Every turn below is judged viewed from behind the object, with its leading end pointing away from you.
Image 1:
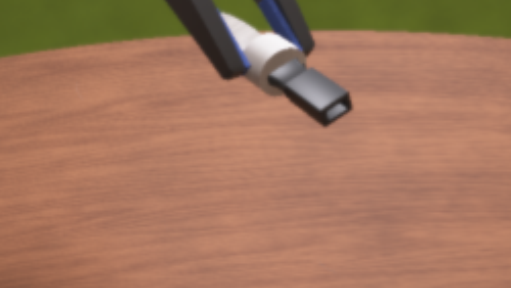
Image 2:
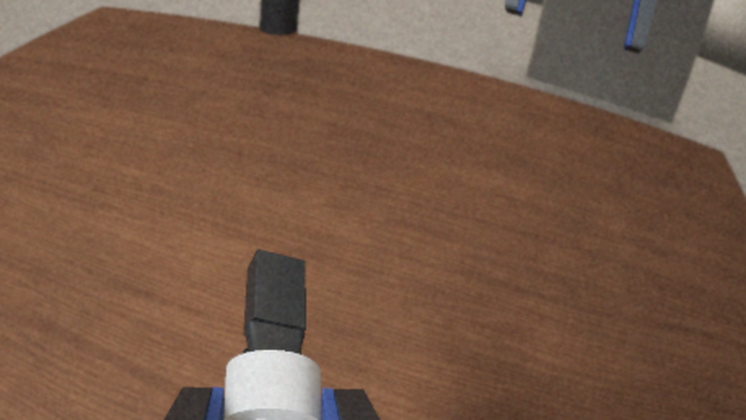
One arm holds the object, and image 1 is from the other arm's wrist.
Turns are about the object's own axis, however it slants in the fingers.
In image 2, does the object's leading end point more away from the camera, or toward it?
away

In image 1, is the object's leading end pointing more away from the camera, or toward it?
toward

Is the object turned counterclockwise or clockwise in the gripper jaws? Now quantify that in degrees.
clockwise, 19°
